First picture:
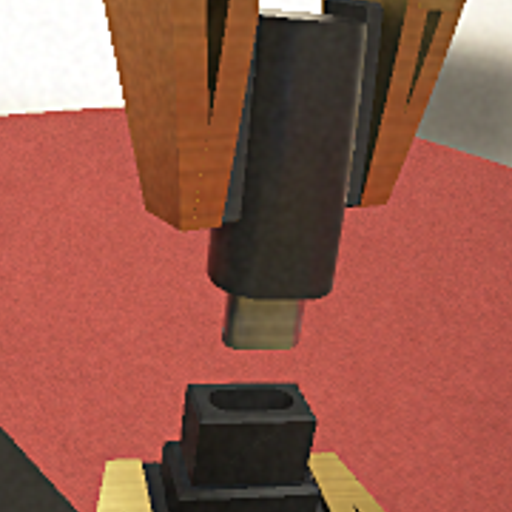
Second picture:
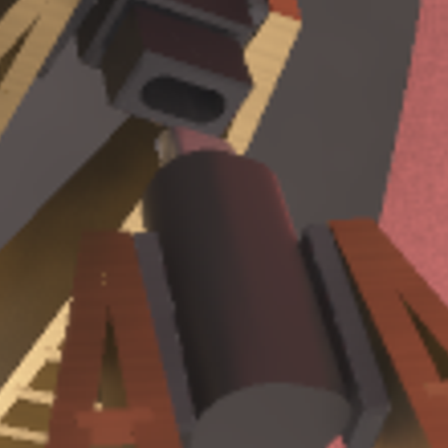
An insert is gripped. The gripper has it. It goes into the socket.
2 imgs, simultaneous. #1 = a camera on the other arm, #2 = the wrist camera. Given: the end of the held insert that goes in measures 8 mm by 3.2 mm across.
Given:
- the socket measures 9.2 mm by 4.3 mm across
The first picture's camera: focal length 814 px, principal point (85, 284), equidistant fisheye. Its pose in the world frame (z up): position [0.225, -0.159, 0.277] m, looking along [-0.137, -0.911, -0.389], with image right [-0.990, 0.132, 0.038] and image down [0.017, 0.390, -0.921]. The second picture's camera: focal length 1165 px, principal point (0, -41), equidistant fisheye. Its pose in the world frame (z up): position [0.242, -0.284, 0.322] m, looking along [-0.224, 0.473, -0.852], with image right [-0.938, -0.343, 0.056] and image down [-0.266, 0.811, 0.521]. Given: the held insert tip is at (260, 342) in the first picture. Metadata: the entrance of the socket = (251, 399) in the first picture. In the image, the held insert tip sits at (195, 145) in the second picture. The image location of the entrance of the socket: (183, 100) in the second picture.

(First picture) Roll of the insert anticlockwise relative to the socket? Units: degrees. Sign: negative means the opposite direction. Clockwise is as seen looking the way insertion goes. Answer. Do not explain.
0

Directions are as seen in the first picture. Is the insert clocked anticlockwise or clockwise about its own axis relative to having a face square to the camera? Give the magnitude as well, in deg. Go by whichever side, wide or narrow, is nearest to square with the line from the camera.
19 degrees anticlockwise

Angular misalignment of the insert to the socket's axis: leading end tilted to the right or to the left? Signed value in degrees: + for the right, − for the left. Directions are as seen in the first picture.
0

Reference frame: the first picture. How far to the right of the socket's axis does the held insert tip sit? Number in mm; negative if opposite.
0.0

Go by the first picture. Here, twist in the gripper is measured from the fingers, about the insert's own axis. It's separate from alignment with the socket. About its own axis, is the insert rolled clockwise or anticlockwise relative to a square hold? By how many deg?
22 degrees clockwise
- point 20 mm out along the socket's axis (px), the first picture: (277, 214)
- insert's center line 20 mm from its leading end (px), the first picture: (285, 145)
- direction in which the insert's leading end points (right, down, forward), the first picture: [-0.04, 0.91, 0.40]
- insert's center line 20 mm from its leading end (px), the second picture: (238, 308)
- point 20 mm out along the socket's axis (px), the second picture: (224, 249)
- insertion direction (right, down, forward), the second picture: [-0.05, -0.53, 0.85]
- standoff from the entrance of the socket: 6.6 mm
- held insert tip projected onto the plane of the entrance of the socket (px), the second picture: (183, 100)
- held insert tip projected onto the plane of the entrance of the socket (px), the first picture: (251, 399)
